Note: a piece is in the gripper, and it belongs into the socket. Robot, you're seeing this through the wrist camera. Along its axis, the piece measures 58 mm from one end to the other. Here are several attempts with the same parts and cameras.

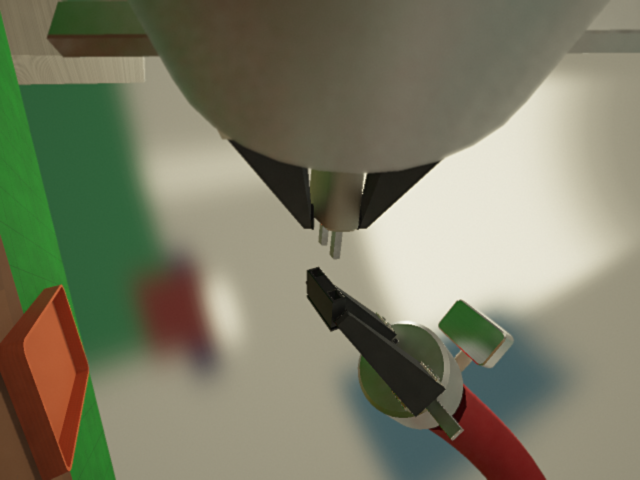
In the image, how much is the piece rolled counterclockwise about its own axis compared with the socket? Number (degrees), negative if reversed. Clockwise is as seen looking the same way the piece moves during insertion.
-11

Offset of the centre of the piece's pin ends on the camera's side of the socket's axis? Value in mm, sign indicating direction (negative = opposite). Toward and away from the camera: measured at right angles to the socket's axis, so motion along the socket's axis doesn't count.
-12.0

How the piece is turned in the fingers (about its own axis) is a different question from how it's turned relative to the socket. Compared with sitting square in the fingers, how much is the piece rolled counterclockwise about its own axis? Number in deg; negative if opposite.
18

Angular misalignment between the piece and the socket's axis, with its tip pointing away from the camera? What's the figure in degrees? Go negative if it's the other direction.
-14

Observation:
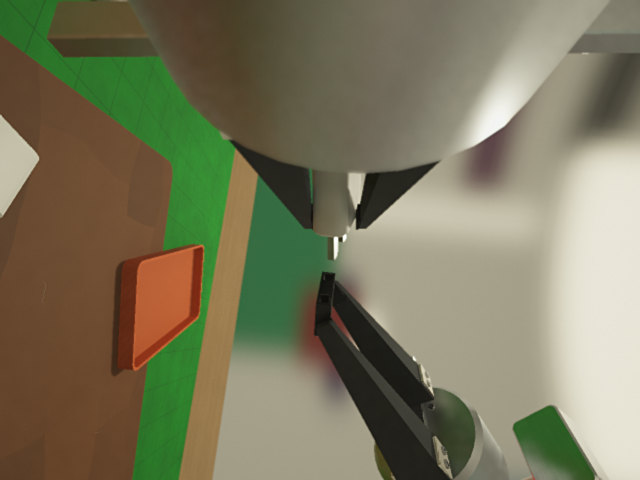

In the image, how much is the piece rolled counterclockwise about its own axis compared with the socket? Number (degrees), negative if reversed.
-11

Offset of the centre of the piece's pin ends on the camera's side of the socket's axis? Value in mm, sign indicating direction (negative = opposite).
-16.4

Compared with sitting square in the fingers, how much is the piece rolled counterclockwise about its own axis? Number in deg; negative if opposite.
-16

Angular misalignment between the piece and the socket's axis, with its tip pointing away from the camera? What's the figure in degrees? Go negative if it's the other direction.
2

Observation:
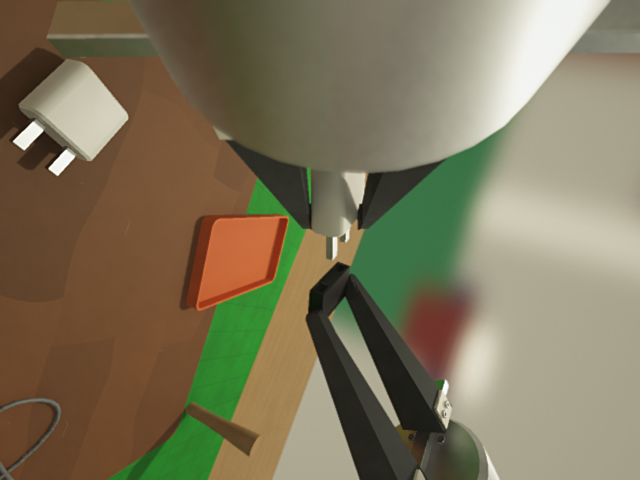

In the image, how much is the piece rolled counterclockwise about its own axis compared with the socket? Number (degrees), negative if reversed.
6

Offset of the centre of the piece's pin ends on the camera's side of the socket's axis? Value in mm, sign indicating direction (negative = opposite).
-19.8

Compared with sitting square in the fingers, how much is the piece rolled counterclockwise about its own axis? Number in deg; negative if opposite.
-22

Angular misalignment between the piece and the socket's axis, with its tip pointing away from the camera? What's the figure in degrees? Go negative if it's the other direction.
-2

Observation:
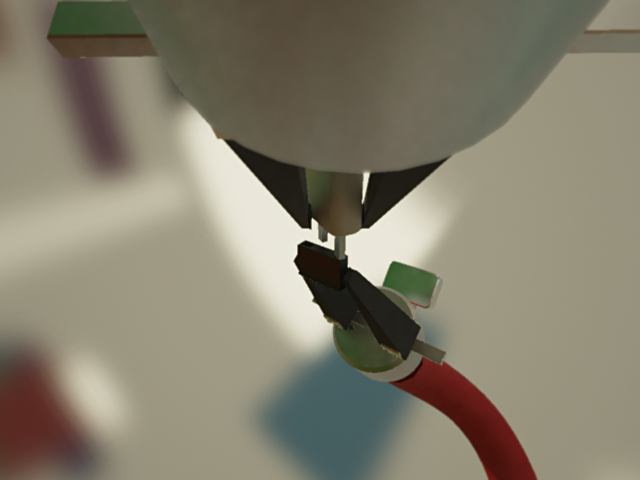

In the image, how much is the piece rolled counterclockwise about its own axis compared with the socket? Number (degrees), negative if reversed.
-27

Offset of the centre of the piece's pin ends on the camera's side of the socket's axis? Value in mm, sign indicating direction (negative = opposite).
2.2

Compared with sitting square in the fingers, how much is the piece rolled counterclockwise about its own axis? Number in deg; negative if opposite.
26

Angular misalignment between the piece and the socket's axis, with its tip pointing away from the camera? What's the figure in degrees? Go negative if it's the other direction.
0

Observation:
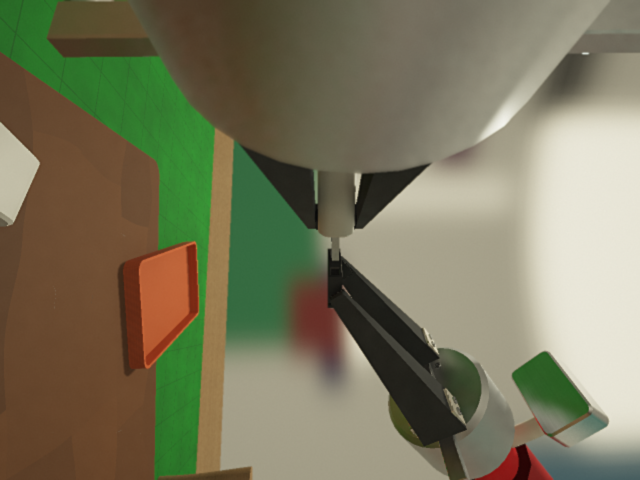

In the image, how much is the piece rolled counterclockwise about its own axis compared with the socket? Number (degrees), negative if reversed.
0

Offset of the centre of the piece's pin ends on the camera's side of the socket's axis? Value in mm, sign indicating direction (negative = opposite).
0.0

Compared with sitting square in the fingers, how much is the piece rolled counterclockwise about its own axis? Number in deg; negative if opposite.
0

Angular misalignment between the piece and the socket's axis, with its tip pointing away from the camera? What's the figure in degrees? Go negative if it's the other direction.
0
